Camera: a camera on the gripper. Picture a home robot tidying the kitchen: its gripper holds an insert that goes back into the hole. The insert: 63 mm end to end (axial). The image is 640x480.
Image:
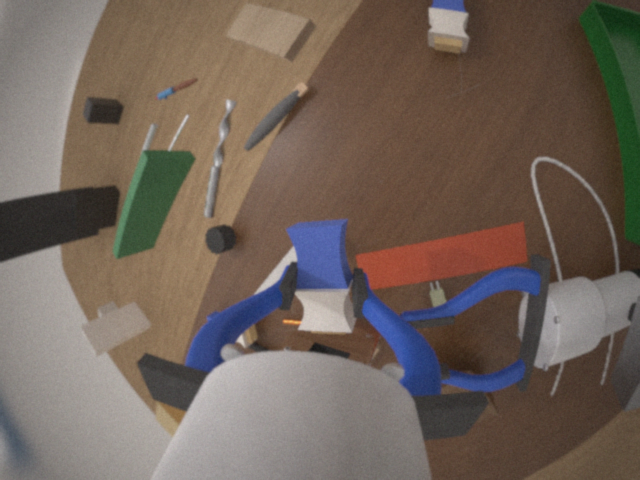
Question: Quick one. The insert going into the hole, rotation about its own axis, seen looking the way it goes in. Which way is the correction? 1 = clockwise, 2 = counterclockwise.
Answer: 1

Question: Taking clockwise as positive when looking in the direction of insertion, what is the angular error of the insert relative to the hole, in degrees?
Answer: -6.9°

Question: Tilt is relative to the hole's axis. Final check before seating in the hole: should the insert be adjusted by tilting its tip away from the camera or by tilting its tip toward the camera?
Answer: It should be adjusted by tilting its tip 1.8° away from the camera.

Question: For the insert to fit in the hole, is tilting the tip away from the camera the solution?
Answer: Yes

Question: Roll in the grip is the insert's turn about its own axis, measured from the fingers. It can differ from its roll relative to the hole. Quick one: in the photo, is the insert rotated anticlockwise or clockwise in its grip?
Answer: It's rotated clockwise in its grip.

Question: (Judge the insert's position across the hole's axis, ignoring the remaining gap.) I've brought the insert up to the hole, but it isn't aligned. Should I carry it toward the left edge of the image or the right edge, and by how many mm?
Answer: The right edge, 1.0 mm

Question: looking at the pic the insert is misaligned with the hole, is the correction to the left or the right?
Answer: to the right

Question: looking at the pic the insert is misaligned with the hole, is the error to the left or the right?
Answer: to the left

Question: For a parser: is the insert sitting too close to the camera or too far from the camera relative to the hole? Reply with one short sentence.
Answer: It is too far from the camera.

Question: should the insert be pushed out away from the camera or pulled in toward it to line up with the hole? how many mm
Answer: pulled in toward the camera, 9.9 mm

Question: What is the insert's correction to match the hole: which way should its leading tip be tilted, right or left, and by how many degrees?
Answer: Left, 13.0 degrees

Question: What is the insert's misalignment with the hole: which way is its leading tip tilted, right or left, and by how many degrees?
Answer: Right, 13.0 degrees

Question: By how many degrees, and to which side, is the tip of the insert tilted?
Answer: 13.0° to the right
